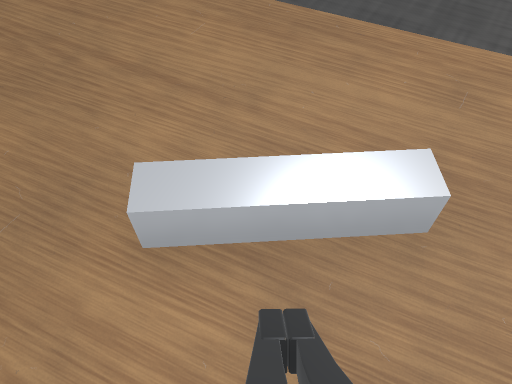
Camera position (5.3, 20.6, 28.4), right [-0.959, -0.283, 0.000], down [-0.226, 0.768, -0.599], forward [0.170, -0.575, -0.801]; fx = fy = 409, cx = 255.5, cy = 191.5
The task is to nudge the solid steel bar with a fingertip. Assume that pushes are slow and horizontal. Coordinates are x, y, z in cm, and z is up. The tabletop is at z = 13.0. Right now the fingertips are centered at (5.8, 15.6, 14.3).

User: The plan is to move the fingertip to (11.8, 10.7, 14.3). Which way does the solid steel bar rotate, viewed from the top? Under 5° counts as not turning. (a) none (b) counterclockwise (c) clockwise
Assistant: c

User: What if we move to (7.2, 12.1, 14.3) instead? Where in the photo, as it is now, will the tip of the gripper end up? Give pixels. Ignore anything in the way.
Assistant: (269, 231)
